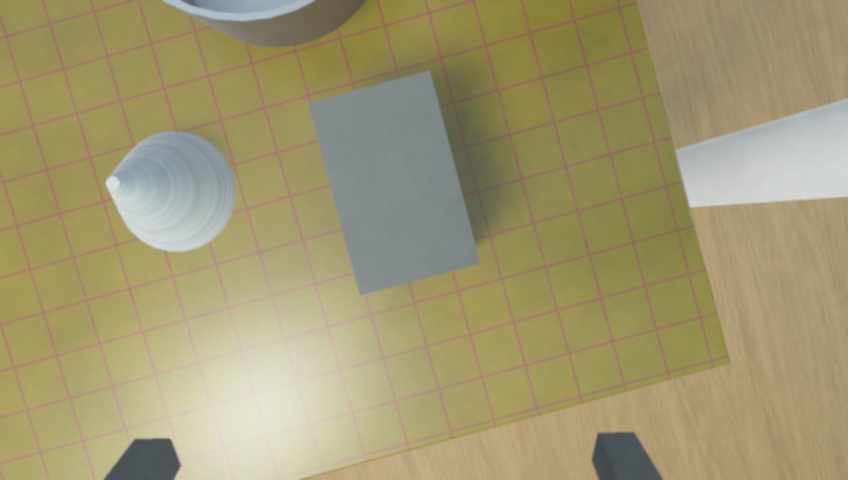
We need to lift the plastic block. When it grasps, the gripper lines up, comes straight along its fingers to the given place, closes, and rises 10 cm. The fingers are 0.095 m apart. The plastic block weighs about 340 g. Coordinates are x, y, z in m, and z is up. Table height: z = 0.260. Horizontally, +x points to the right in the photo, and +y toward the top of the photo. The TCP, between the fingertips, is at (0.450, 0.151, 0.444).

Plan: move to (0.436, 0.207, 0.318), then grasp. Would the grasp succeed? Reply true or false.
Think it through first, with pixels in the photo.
Open fingertips: (283, 215) and (474, 212)
Their height above the table: 0.058 m
Way in: clear.
The fingers overlap it by 0.010 m from their tips.
Width at the pads: 0.062 m
Once gripped, the pads press on it about 10° from head-on.
Weight: about 340 g
Center of mass: (398, 189)
The pads can hold that.
Answer: true

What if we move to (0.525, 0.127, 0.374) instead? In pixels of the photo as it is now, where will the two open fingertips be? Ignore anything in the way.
(473, 423) and (722, 420)

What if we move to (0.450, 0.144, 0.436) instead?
(196, 462) and (580, 458)

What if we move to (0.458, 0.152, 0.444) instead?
(215, 449) and (633, 444)
